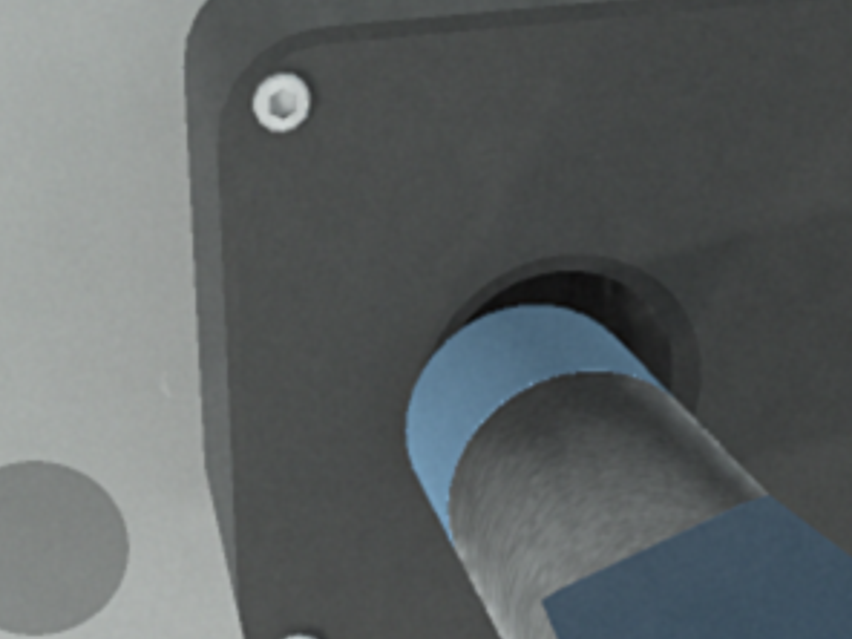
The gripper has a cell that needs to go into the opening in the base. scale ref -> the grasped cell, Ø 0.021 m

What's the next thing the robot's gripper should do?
Shift the cell 4 mm right and 2 mm up in the image. Then guide it straight in.
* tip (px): [522, 419]
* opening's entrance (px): [560, 392]
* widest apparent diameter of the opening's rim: 246 px
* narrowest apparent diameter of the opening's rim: 214 px
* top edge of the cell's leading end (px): [535, 304]
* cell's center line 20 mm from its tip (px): [577, 495]
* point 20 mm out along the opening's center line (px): [619, 470]
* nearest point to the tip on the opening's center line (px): [568, 403]
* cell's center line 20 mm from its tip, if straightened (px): [578, 501]
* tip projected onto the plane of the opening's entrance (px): [515, 408]
